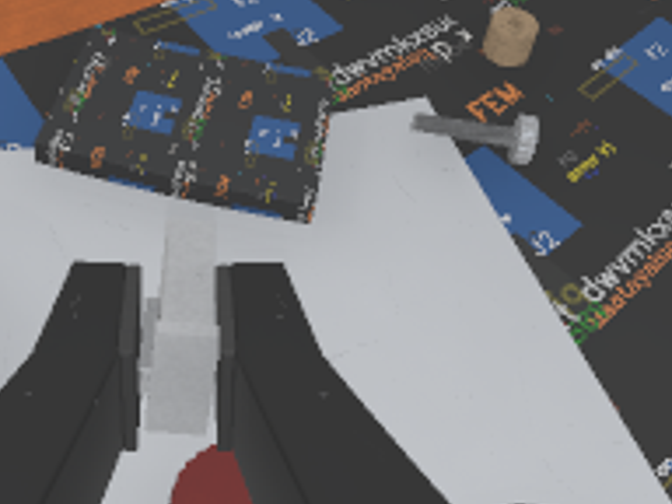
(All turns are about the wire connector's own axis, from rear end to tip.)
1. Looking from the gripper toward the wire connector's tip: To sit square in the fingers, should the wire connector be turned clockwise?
no
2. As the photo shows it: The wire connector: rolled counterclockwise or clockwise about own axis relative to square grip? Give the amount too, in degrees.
5° clockwise
